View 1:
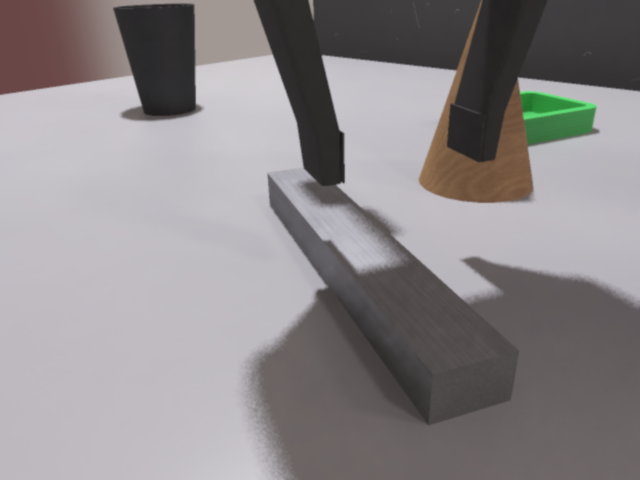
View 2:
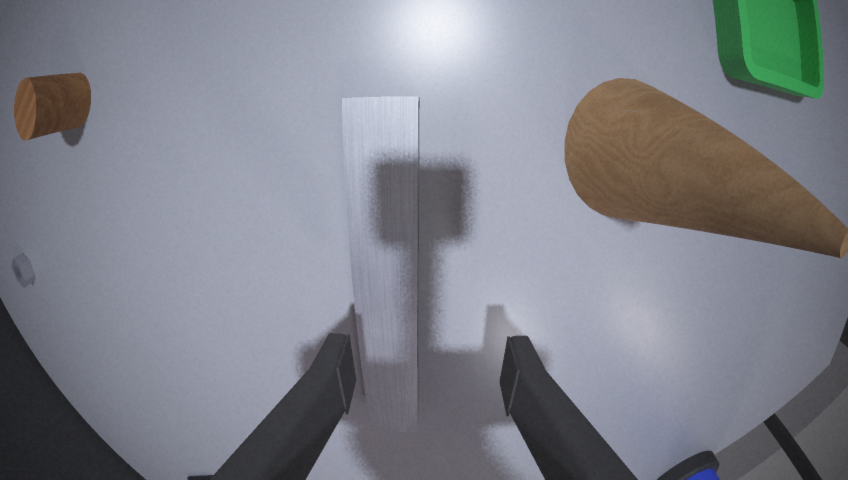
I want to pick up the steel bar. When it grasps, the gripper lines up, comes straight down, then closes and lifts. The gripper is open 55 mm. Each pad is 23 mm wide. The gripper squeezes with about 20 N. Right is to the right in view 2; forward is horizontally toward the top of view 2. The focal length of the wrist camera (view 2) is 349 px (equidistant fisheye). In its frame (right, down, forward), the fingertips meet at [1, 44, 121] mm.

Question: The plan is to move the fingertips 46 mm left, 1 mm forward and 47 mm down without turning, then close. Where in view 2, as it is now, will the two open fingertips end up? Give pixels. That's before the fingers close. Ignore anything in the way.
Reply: [283, 287] and [390, 291]

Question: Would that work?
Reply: No.
